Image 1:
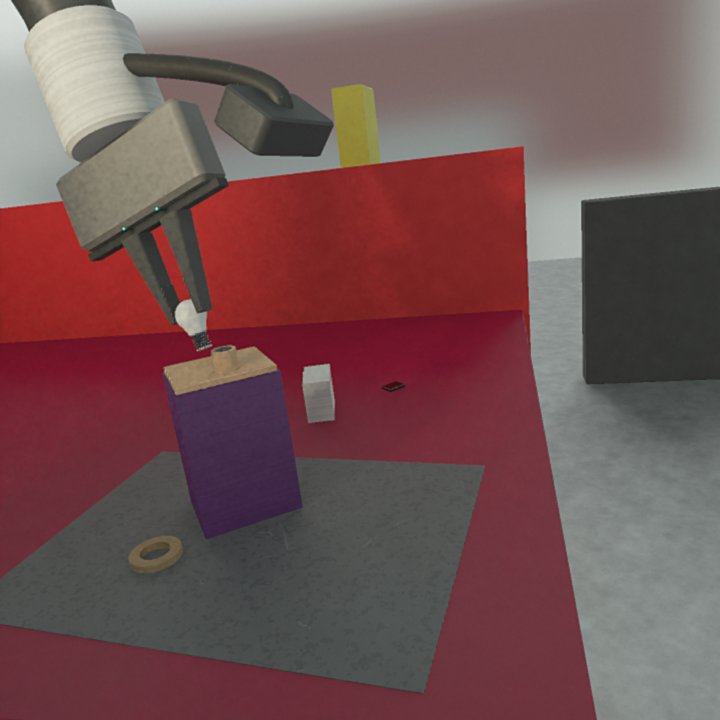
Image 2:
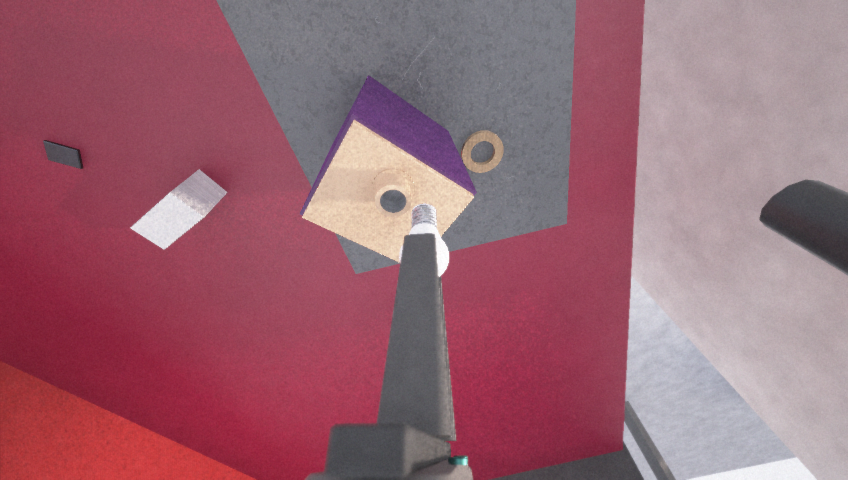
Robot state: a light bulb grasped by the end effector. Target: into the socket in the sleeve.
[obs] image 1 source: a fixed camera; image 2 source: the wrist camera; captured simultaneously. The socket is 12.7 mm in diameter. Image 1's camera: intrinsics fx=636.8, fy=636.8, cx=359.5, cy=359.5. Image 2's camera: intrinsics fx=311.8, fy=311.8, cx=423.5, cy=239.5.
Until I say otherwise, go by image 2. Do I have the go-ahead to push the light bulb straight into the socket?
Not yet. Tilt the light bulb's tail end 5° to the right and 20° nearer to the camera, pivoting on its leading end. Move the light bulb 14.4 mm to the left and 3.5 mm nearer to the camera. Then push it straight in.
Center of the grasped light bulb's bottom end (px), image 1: [204, 348]
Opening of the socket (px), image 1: [223, 349]
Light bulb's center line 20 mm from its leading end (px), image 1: [193, 322]
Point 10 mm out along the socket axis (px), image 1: [220, 336]
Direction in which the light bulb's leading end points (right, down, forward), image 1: [0.36, 0.93, 0.05]
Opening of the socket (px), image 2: [393, 201]
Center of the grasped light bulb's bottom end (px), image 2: [424, 211]
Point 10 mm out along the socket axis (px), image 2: [393, 212]
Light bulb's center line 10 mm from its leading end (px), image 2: [424, 228]
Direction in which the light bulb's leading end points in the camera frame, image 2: [0.00, -0.83, 0.56]
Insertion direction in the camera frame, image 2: [-0.08, -0.59, 0.81]
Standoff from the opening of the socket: 5.1 mm
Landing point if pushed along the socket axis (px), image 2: [423, 205]
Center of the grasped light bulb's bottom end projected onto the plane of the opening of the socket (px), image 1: [205, 355]

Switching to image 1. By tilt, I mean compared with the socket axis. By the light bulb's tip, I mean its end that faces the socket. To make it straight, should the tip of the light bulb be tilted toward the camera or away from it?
The tip should be tilted 18° away from the camera.
